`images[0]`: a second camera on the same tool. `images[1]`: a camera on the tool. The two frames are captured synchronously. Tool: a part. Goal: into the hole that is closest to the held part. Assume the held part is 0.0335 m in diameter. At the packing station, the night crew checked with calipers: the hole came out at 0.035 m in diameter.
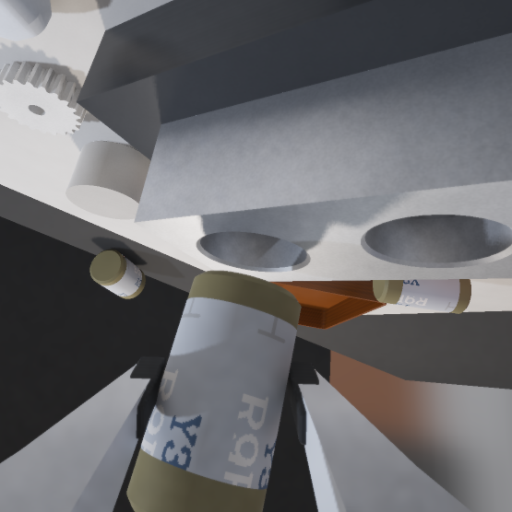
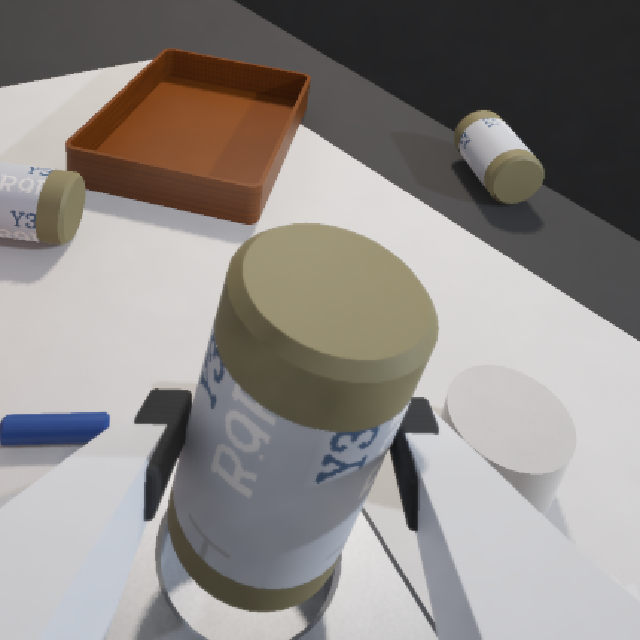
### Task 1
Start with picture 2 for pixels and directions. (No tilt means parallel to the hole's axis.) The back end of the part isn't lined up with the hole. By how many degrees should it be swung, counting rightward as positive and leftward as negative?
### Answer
-7°

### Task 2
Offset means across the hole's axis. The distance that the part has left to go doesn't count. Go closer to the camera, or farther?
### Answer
Farther.

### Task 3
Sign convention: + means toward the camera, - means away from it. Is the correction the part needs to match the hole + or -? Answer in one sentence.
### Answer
The correction is -.

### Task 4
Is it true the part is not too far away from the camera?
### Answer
Yes
